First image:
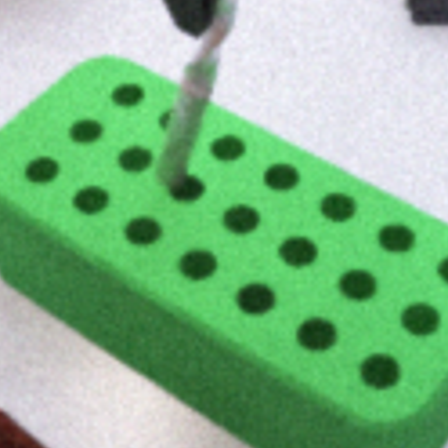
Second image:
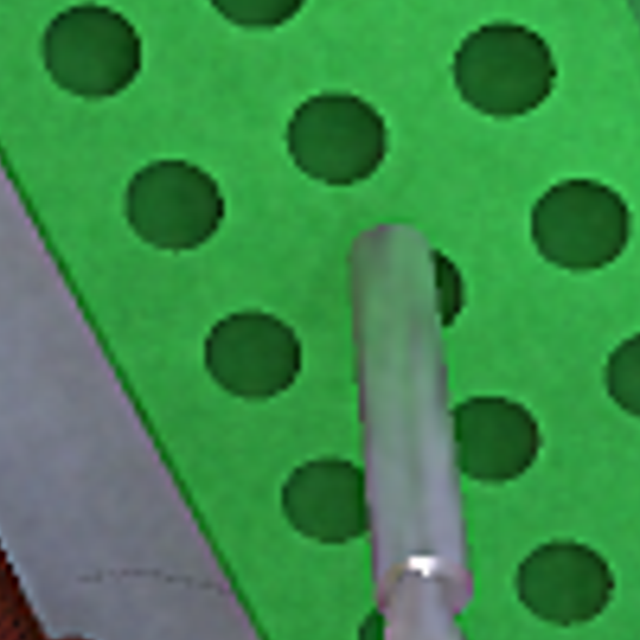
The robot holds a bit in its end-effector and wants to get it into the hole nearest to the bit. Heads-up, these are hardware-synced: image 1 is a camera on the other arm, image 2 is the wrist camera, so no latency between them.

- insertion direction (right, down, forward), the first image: [0.03, 0.71, 0.70]
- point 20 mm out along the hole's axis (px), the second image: [399, 445]
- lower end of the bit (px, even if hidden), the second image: [389, 250]
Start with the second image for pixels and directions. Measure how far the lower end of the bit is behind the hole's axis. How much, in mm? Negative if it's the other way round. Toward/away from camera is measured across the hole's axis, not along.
-4
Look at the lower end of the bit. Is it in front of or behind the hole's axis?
in front
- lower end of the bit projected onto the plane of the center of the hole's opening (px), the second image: [389, 244]
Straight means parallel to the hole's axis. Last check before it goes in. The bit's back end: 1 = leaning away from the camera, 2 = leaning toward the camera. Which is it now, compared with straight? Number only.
1
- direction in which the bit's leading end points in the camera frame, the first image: [-0.19, 0.58, 0.79]
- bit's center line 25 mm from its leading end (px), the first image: [191, 102]
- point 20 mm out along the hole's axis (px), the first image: [180, 116]
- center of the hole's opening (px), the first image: [186, 188]
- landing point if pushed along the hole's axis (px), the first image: [169, 179]
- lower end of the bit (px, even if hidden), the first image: [169, 176]
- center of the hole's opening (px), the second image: [414, 291]
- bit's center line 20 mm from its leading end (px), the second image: [410, 461]
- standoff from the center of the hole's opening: 1 mm
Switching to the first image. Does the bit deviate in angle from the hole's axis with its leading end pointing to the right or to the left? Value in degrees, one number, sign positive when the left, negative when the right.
12
